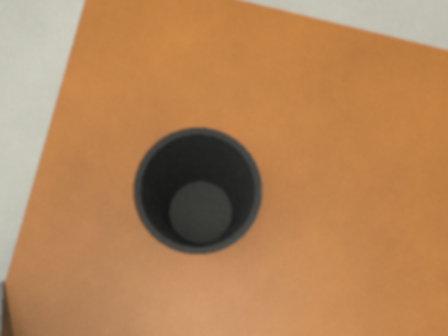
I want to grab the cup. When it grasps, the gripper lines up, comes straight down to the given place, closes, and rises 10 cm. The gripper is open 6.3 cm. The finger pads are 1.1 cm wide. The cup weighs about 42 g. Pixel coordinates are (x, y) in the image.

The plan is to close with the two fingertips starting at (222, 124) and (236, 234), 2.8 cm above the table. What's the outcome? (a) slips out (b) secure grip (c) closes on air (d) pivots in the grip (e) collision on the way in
e
